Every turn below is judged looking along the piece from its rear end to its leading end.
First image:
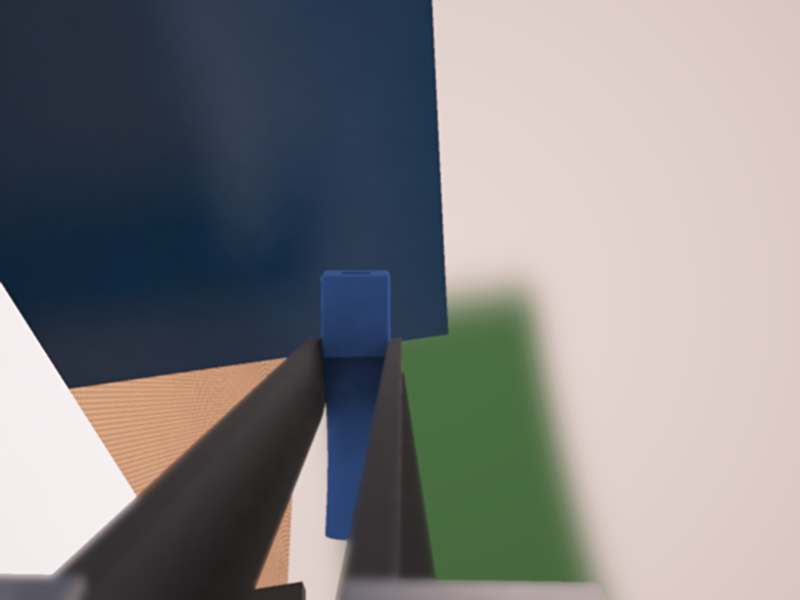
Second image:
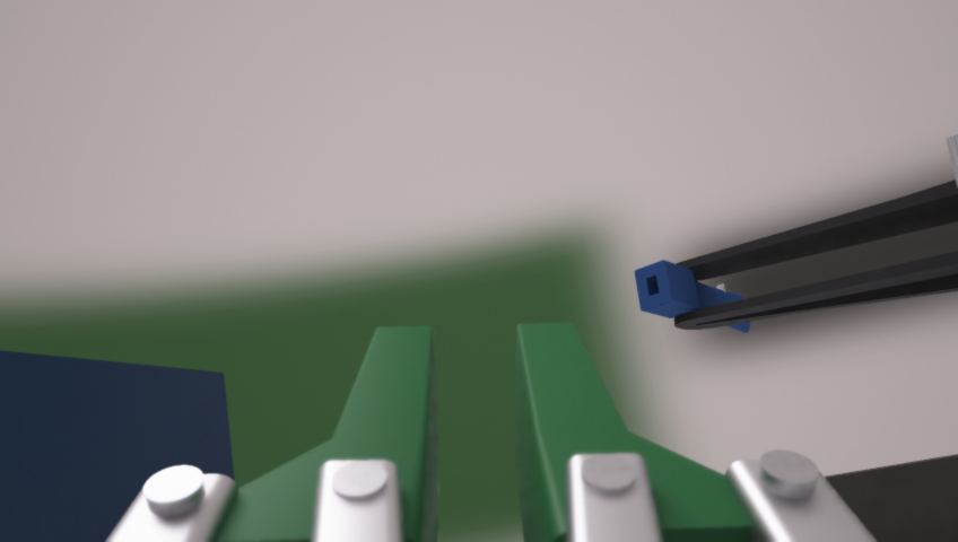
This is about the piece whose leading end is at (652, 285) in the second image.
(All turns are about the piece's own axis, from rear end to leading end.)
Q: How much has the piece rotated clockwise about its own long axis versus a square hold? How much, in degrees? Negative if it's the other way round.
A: 4.5
